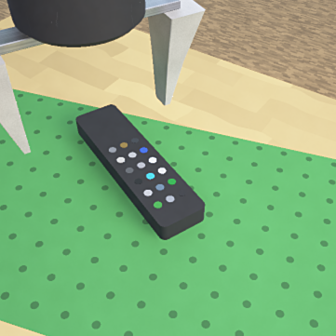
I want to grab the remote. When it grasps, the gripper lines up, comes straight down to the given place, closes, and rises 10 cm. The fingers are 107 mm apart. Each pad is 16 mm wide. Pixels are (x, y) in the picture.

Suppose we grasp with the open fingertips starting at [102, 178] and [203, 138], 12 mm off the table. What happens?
It's held firmly, and lifts cleanly.
